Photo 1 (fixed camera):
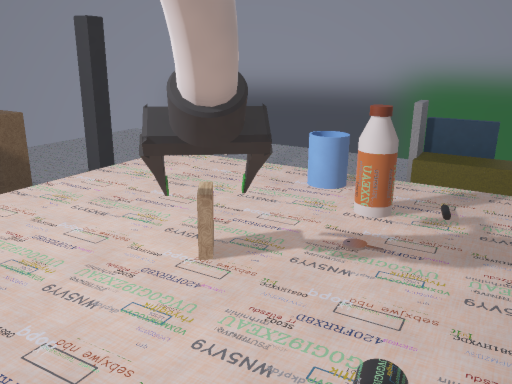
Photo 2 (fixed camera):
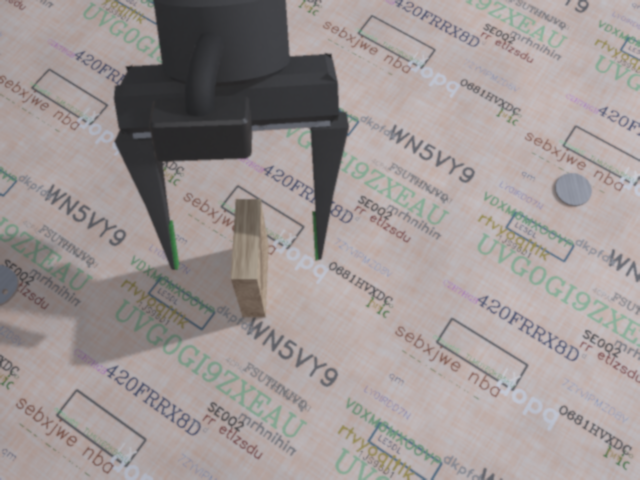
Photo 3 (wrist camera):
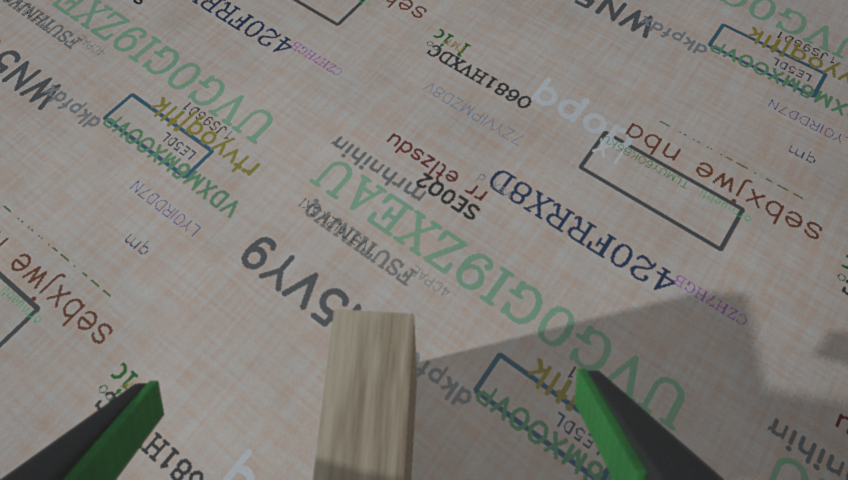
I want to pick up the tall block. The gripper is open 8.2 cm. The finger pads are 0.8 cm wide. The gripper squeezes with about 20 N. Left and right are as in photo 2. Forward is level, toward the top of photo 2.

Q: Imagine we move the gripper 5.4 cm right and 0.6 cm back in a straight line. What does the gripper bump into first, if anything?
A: The tall block
